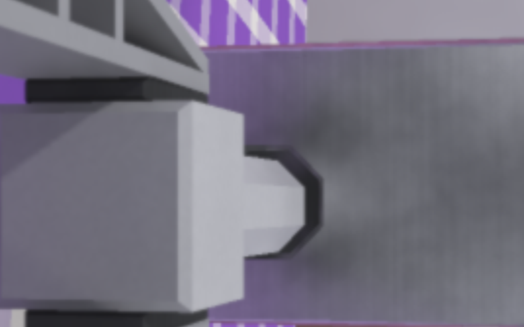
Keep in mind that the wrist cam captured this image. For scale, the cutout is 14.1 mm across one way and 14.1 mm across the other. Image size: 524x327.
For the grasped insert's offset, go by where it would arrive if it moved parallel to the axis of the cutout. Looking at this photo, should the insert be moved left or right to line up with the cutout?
It should be moved right.
